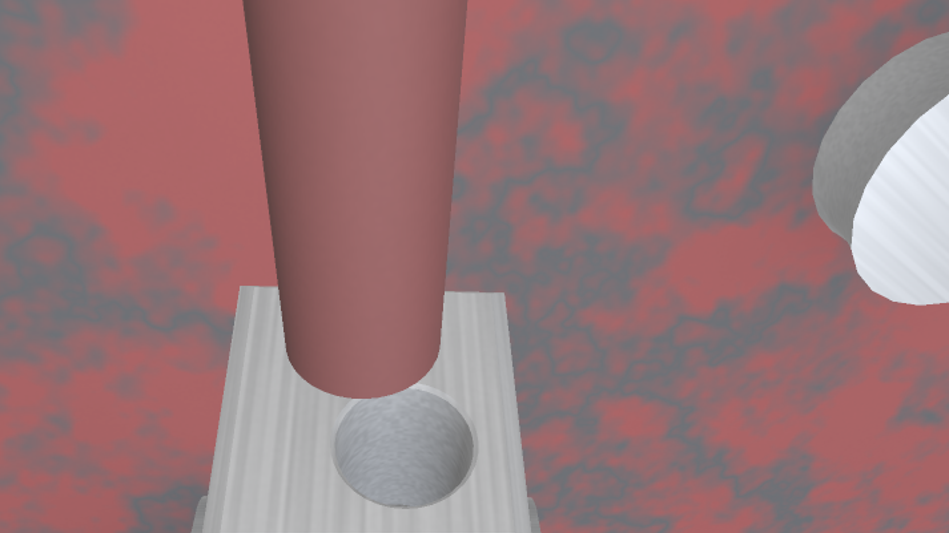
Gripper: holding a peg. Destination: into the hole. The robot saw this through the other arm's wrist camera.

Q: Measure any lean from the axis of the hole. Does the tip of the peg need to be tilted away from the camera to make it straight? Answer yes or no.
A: yes

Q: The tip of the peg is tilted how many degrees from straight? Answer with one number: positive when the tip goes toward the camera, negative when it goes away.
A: +4°

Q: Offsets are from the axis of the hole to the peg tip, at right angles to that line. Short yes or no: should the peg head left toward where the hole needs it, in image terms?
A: No

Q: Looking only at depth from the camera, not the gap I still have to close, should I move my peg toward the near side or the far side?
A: Toward the near side.

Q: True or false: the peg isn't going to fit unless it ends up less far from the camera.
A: True
